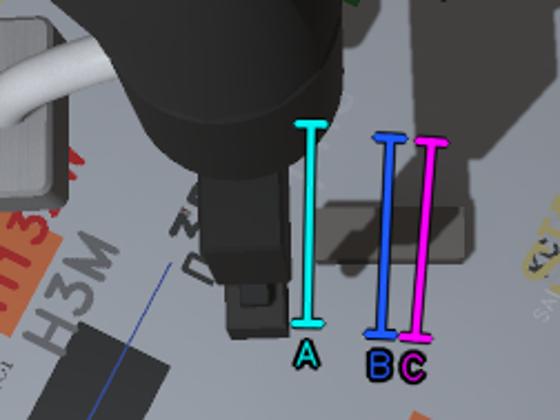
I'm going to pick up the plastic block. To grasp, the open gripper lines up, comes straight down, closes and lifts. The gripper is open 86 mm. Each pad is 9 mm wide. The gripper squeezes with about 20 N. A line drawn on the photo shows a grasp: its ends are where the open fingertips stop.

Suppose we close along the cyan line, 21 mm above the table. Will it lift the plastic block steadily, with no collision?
No.
